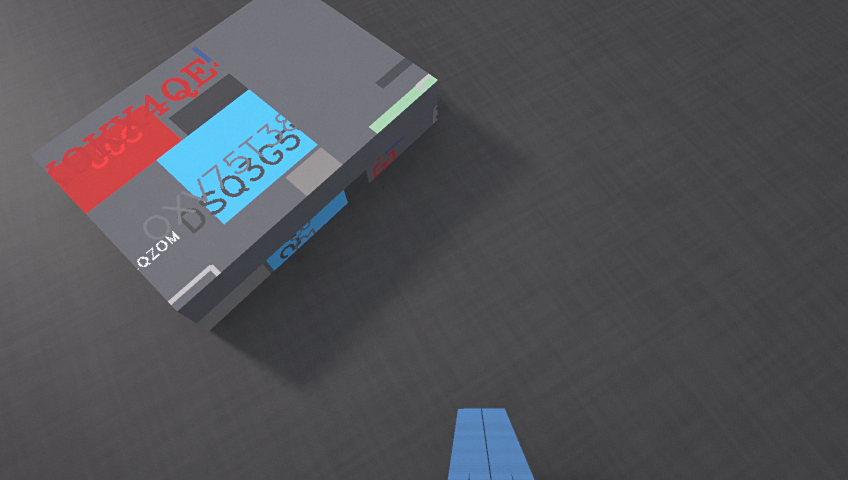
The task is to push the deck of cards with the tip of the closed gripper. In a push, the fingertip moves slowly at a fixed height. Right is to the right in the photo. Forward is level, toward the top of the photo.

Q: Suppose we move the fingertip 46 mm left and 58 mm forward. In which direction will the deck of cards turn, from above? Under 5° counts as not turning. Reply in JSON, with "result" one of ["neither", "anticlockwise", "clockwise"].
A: {"result": "neither"}

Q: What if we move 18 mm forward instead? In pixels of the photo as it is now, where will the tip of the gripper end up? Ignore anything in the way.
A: (477, 328)

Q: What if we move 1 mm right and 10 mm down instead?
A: (481, 420)

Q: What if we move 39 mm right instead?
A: (680, 416)

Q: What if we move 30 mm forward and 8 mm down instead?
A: (471, 286)

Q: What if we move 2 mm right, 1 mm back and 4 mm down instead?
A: (490, 426)
